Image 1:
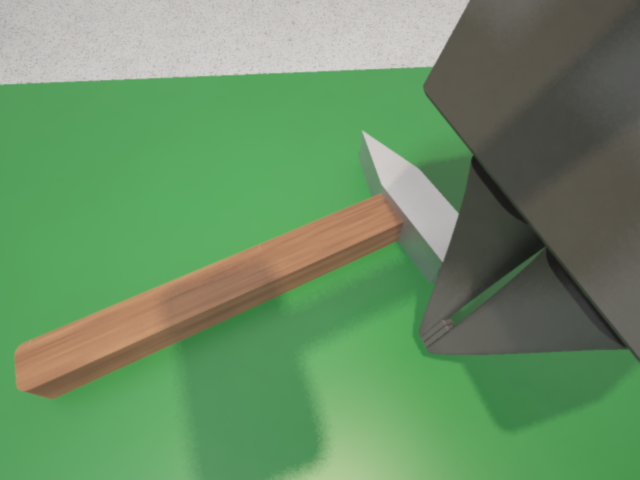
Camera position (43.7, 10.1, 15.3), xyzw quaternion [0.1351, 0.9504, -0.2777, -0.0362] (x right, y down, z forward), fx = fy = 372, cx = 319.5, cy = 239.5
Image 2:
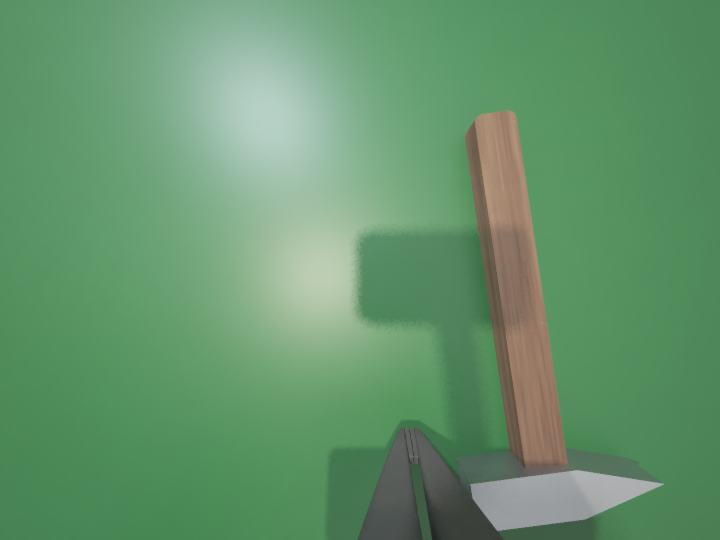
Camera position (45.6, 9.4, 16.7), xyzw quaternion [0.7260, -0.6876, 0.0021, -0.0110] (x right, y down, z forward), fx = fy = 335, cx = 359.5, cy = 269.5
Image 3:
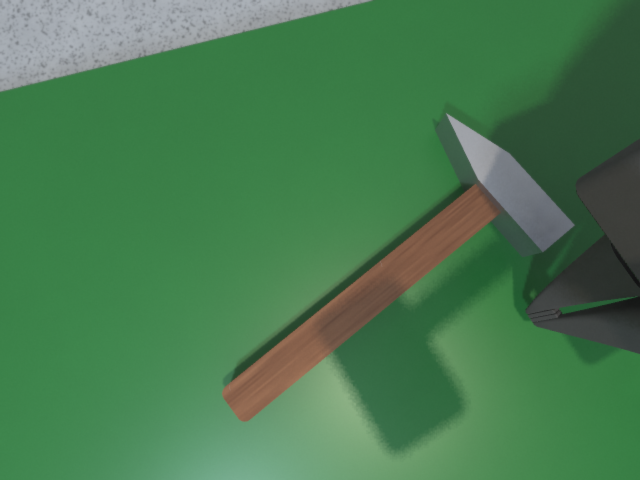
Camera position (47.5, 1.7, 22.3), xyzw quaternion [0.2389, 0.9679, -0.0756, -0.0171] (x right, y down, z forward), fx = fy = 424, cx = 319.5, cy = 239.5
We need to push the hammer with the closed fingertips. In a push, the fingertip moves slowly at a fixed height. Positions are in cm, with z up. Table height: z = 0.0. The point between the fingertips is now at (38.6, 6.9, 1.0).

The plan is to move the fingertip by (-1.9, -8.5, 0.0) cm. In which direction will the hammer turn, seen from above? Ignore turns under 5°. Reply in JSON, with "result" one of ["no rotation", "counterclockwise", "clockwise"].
{"result": "no rotation"}
